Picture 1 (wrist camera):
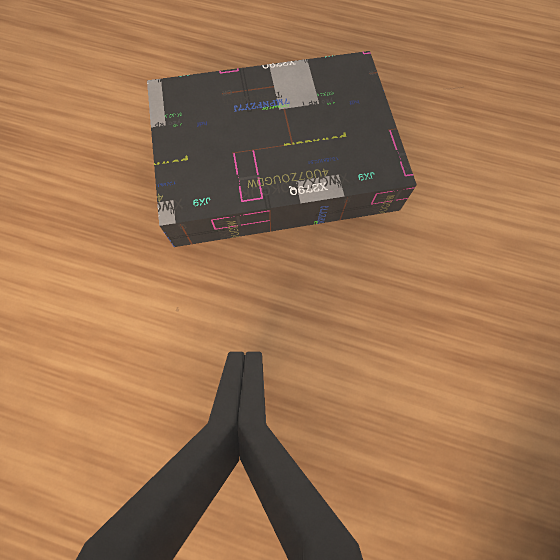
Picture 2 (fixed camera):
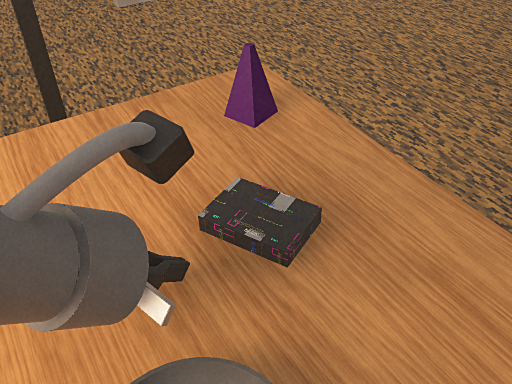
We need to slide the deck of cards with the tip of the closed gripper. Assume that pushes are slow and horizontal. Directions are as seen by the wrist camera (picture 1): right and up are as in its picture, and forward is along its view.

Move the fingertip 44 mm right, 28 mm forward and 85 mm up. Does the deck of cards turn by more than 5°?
Yes.

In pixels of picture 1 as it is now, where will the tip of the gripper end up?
(364, 138)

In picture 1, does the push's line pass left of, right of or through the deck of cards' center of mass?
Right of it
